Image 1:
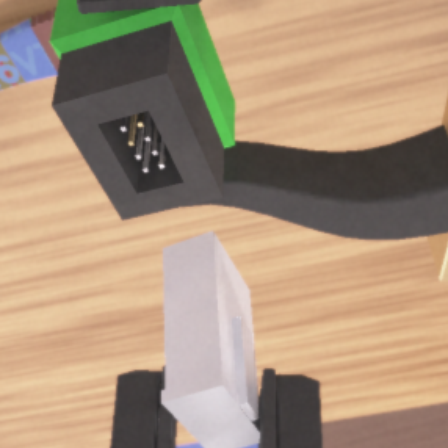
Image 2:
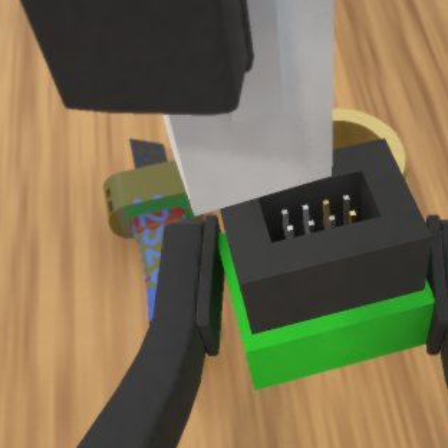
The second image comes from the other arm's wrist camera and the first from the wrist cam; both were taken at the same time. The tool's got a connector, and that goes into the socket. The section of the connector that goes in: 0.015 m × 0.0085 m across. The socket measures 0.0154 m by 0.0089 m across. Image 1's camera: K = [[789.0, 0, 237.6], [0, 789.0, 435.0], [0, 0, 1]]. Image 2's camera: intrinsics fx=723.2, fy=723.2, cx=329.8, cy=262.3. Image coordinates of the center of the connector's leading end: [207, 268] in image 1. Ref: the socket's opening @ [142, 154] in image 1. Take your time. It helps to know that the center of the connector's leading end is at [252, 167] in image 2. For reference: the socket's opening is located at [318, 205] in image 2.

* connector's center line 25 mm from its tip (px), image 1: [215, 397]
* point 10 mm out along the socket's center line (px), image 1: [138, 198]
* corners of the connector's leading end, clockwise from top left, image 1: [162, 246], [212, 229], [249, 288], [203, 303]
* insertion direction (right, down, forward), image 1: [0.01, -0.88, 0.48]
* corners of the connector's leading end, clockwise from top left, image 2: [174, 158], [304, 121], [331, 177], [195, 217]
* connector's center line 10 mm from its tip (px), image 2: [243, 100]
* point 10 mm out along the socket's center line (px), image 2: [315, 153]
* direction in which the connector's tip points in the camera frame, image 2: [-0.01, 0.53, 0.85]
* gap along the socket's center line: 19.2 mm
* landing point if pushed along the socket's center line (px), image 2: [269, 271]
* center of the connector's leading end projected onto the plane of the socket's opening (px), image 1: [211, 182]
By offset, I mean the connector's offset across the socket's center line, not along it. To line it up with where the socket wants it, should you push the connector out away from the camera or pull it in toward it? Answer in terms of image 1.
Pull in
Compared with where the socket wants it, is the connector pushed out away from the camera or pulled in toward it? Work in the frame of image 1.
Pushed out
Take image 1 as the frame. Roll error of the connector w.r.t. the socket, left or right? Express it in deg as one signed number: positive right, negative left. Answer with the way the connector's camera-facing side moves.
-5
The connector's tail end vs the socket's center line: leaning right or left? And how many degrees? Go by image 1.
right, 4°
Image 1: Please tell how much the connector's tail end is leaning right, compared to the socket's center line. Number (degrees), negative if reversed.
4
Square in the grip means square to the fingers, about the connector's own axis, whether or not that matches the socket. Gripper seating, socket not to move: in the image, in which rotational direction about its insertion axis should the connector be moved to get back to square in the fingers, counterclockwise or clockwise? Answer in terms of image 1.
Clockwise
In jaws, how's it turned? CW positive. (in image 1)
-24°
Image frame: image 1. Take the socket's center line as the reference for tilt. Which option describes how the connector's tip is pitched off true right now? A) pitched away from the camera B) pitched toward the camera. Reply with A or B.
A
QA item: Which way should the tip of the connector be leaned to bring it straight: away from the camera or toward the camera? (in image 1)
The tip should be leaned 2° toward the camera.
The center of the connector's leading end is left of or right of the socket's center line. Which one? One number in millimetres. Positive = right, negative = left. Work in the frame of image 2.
-7.4
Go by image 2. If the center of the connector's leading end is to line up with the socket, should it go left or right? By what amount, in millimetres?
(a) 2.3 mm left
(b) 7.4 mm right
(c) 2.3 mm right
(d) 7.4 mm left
b
